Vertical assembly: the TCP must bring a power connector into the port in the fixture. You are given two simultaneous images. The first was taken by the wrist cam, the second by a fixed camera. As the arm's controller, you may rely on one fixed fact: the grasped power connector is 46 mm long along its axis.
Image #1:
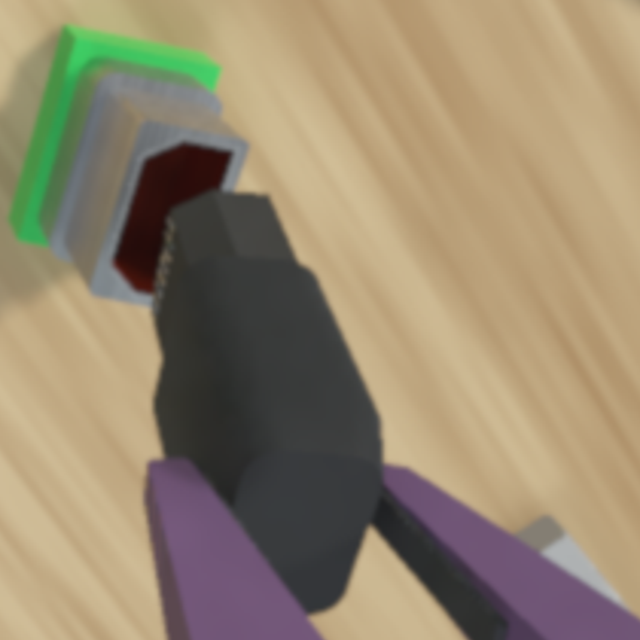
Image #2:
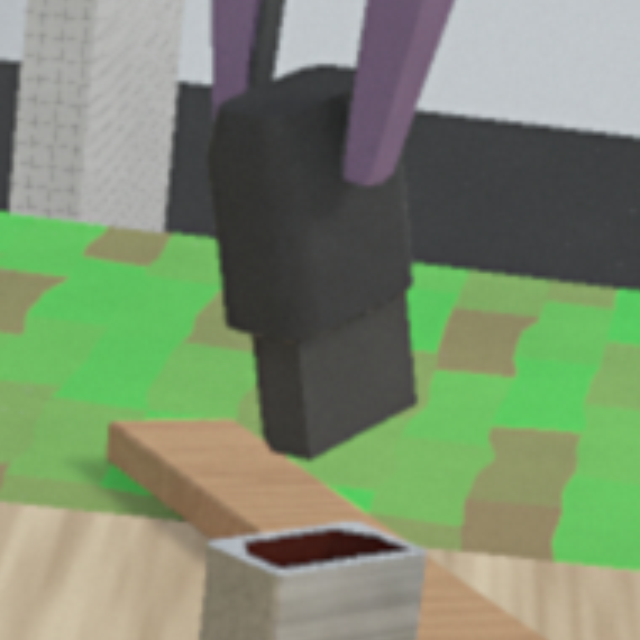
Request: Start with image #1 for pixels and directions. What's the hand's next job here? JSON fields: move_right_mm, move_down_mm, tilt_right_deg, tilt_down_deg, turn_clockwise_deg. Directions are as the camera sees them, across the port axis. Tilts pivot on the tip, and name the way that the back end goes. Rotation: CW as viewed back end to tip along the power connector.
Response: {"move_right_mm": 0.1, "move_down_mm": 0.4, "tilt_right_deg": 5, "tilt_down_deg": -12, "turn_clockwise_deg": 10}
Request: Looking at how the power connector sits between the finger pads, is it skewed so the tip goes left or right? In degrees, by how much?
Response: 6° right
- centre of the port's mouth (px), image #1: (167, 219)
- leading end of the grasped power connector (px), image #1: (204, 264)
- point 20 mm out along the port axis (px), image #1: (213, 277)
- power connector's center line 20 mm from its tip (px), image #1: (237, 363)
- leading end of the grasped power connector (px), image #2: (332, 426)
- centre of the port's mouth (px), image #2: (318, 547)
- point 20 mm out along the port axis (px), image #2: (333, 404)
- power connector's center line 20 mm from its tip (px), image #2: (318, 284)
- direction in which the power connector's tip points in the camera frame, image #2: [0.11, 0.90, 0.43]
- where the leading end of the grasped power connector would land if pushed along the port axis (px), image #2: (319, 546)
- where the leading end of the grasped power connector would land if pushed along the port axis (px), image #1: (167, 217)
